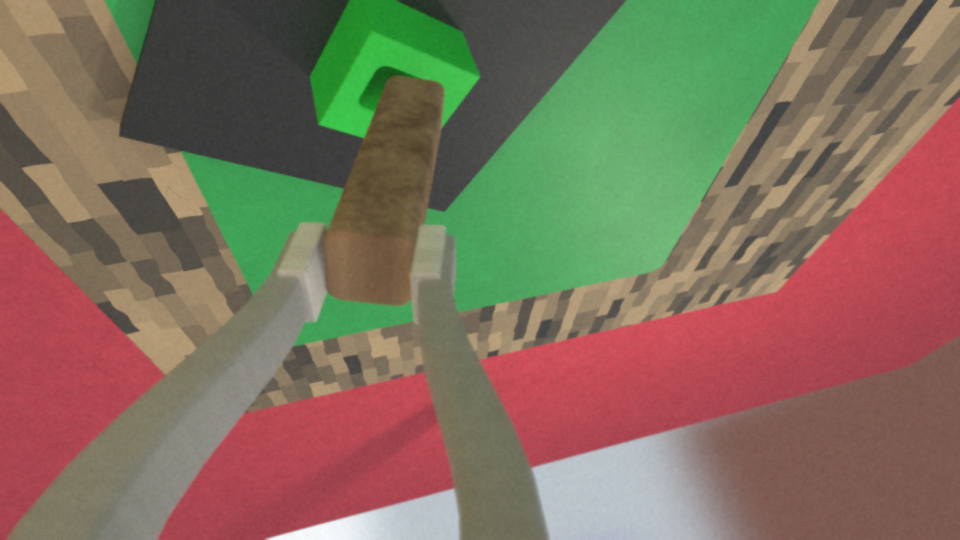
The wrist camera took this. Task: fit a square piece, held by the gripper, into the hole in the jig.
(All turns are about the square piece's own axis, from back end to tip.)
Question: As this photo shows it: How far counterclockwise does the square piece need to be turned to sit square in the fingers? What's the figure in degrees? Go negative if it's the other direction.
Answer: +7

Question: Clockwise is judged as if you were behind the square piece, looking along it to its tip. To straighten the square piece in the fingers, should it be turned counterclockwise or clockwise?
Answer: counterclockwise

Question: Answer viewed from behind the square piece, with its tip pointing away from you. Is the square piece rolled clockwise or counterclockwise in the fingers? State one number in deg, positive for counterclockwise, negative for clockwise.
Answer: -7
